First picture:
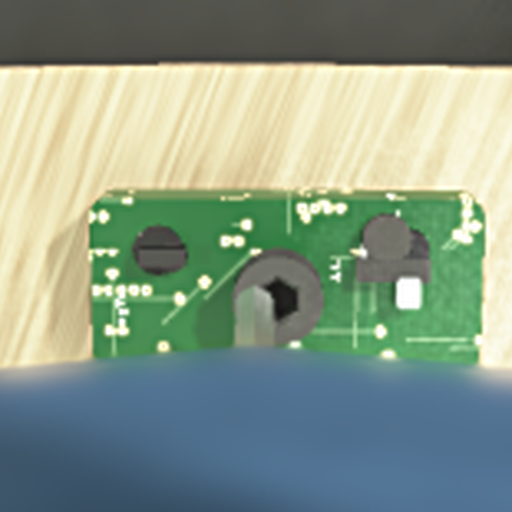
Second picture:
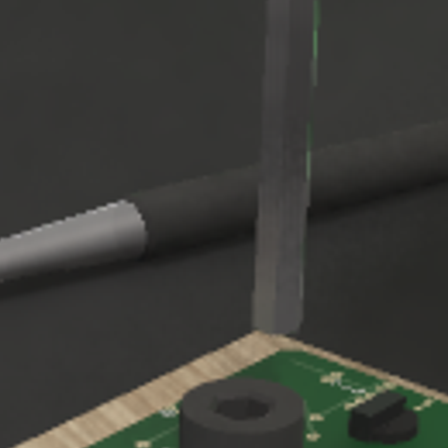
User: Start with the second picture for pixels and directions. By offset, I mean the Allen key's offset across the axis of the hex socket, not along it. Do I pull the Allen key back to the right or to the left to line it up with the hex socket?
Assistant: left
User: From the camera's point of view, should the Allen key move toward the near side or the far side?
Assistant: Toward the near side.
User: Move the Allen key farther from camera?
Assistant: No
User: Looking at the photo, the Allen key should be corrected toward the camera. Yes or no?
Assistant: Yes
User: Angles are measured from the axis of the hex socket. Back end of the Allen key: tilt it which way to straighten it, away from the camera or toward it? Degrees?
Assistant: Away from the camera, 2°
